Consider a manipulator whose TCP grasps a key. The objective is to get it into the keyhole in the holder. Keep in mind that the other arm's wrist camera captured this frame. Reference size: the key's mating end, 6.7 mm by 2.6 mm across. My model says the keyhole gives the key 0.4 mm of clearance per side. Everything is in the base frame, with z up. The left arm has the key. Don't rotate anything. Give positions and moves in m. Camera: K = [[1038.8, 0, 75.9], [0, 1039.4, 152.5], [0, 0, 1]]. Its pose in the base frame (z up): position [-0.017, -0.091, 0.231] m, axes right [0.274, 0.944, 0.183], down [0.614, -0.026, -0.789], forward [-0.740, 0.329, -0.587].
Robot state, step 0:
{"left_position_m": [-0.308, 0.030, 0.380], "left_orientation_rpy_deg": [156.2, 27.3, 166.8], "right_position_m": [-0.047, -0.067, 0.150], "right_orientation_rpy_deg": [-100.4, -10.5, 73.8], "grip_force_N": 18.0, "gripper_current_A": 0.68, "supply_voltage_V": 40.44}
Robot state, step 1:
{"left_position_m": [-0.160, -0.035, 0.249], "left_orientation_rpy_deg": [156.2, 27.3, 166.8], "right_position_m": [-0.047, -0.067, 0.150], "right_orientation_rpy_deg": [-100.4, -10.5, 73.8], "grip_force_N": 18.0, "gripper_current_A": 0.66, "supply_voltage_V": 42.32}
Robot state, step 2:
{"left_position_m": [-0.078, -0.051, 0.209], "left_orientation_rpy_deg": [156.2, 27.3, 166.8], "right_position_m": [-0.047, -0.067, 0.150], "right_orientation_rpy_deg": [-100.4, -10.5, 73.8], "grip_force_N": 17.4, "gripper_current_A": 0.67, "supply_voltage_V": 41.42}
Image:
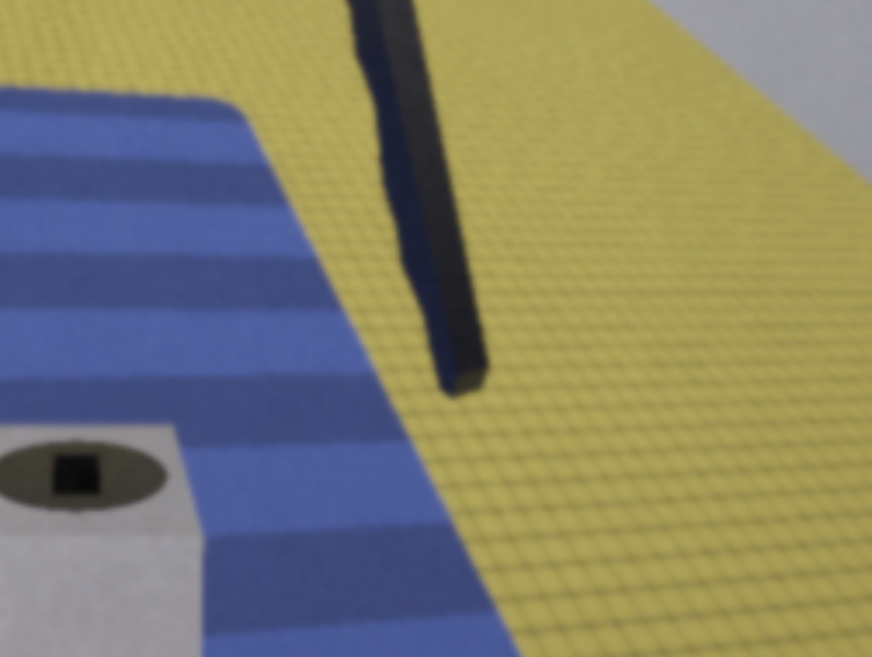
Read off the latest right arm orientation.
[-100.4, -10.5, 73.8]

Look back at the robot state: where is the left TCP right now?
[-0.078, -0.051, 0.209]

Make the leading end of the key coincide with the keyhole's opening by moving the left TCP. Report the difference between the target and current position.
[0.000, -0.031, -0.004]

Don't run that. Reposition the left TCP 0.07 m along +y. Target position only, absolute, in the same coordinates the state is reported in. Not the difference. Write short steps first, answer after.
Now at [-0.078, -0.051, 0.209]
Move by [0.000, 0.070, 0.000]
x: -0.078 + 0.000 = -0.078
y: -0.051 + 0.070 = 0.019
z: 0.209 + 0.000 = 0.209
=> [-0.078, 0.019, 0.209]
